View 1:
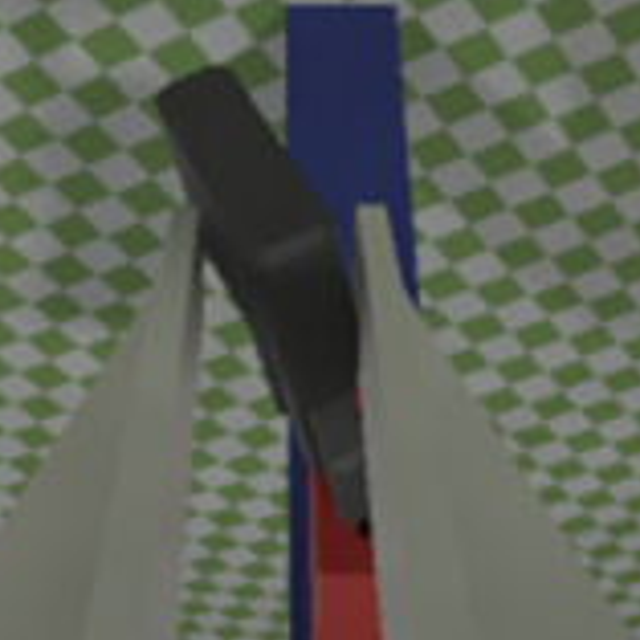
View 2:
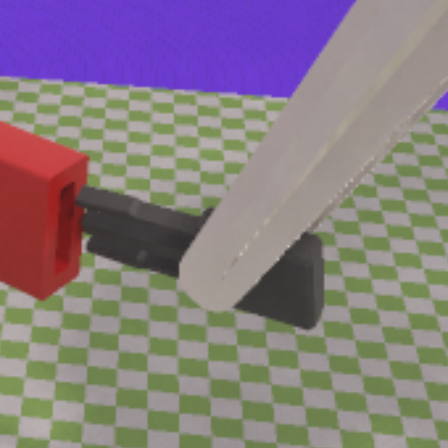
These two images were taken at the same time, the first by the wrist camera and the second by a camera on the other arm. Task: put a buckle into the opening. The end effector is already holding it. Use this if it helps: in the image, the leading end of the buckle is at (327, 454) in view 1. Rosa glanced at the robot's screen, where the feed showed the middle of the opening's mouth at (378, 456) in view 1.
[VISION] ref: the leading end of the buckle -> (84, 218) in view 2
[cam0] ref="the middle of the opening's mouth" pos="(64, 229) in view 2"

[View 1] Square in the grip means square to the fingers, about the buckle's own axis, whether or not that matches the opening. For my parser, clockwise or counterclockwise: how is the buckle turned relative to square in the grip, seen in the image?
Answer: counterclockwise
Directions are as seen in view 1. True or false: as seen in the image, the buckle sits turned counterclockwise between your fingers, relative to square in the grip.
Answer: True
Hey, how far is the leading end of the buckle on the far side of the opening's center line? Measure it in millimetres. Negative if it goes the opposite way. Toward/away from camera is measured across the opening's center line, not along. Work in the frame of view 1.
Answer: -0.8
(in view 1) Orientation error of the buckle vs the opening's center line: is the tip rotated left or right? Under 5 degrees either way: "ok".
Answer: right
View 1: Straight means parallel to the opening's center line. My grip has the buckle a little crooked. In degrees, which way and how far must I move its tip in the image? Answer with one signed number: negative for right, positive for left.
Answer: 10°
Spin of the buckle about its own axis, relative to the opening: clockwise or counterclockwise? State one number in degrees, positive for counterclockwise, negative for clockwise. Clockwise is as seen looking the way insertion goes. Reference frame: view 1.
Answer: 25
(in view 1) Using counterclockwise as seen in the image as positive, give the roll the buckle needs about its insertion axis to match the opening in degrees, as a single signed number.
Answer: -25
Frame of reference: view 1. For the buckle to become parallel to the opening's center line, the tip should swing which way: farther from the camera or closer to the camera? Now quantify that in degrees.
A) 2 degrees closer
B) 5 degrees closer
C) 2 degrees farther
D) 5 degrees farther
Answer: A
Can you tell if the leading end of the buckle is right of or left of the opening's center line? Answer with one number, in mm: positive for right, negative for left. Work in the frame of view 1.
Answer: -5.1
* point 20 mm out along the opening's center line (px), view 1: (388, 337)
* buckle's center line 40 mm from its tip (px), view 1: (251, 195)
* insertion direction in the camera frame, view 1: [-0.03, 0.77, 0.64]
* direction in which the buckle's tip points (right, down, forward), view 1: [0.14, 0.75, 0.65]
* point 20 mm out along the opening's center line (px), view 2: (154, 268)
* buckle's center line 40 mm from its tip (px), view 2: (289, 277)
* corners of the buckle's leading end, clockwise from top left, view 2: (83, 183), (94, 236), (86, 252), (74, 200)
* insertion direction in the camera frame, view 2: [-0.75, -0.33, 0.58]
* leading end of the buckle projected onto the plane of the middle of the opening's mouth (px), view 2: (80, 217)
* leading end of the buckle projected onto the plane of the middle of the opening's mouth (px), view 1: (327, 460)
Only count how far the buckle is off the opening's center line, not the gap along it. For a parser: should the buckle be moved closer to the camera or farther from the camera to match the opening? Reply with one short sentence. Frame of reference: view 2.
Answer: It should be moved closer to the camera.
